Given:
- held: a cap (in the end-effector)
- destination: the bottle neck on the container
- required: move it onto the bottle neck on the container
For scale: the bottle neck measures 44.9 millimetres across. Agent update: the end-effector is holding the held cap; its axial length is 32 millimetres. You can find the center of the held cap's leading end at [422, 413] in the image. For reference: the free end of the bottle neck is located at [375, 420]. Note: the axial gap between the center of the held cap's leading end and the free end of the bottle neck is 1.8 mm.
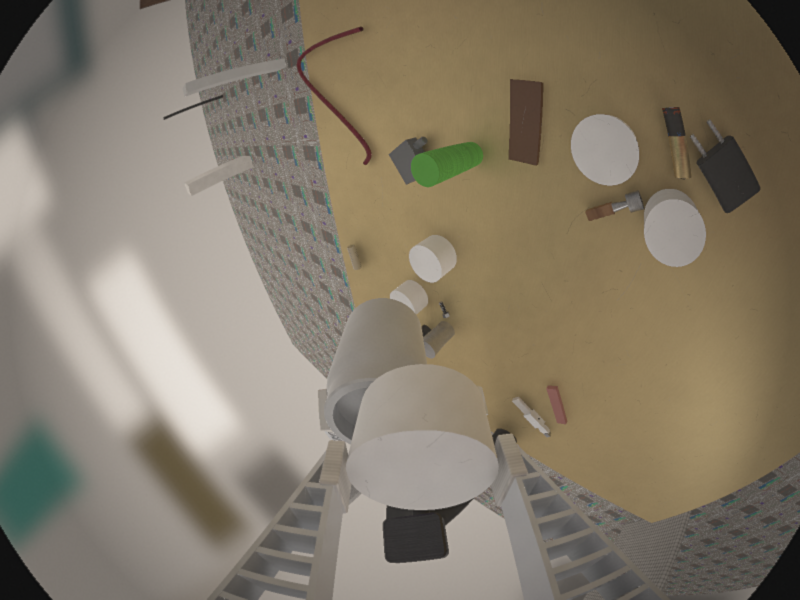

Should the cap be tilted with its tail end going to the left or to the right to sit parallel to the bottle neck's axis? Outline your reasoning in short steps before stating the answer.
Leading end at [422, 413]
30 mm back along its center line: [422, 474]
If it were straight, that would be at [428, 474]
The difference has a component of 6.2 px to the left
At about 3.06 px/mm, that's 6.2 / 3.06 = 2.0 mm
Its tail end leans asin(2.0 / 30) = 4° that way, so its leading end points to the right
So: right
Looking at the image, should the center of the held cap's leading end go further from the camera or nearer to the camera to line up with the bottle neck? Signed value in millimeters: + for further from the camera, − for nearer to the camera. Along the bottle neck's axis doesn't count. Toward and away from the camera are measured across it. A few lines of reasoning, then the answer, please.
Leading end at [422, 413], bottle neck at [375, 420]
Gap along the axis ≈ 1.8 mm
Pushed straight on, it lands at [422, 410]
Its miss has a component of 10.1 px nearer to the camera
Scale that way ≈ 1.67 px/mm
Offset = 10.1 / 1.67 = 6.0 mm
So: 6.0
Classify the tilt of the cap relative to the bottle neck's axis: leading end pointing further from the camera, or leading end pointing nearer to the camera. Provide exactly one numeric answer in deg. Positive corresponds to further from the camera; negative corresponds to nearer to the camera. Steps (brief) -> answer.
If it were straight, the cap would be seen about 45° from end-on
It's seen about 45° from end-on
Its tail end leans 45 - 45 = 0°
So: 0
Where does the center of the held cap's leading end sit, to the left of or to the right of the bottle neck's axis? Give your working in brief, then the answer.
Leading end at [422, 413], bottle neck at [375, 420]
Gap along the axis ≈ 1.8 mm
Pushed straight on, it lands at [422, 410]
Its miss has a component of 46.4 px to the right
Scale that way ≈ 2.42 px/mm
Offset = 46.4 / 2.42 = 19.2 mm
So: right
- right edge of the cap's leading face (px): [482, 412]
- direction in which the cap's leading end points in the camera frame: [0.06, -0.38, 0.92]
